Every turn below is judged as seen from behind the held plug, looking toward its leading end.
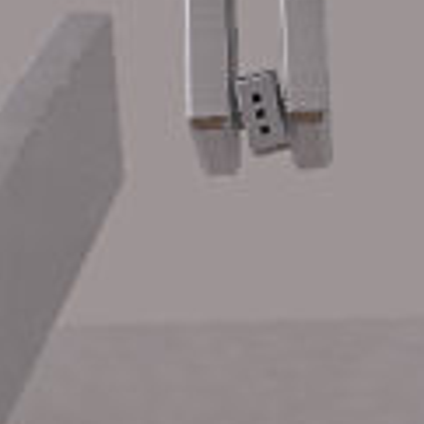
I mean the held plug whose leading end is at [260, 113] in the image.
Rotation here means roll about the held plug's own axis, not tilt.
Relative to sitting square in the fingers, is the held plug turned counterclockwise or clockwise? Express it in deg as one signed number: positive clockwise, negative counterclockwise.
11
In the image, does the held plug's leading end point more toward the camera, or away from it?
toward
